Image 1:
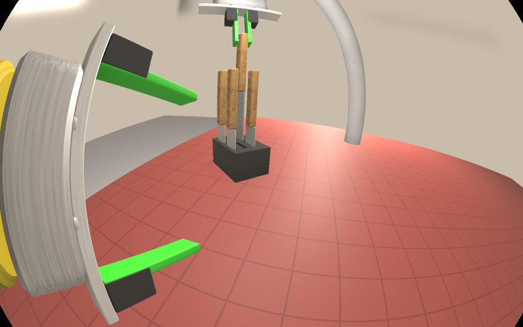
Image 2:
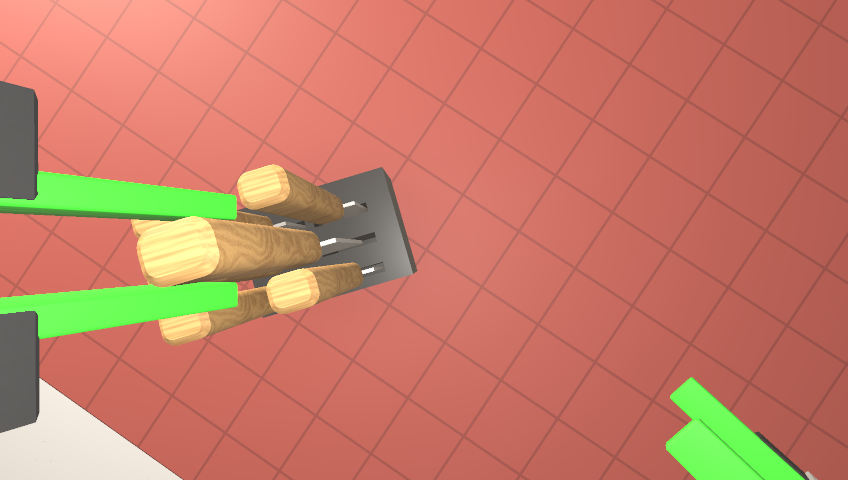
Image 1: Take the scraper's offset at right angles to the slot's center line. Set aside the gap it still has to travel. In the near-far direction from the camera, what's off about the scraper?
It's too far from the camera.

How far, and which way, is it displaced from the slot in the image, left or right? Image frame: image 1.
3.1 mm left

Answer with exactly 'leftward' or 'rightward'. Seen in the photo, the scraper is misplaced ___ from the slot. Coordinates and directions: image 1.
leftward

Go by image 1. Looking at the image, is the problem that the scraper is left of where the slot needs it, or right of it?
It's left of it.
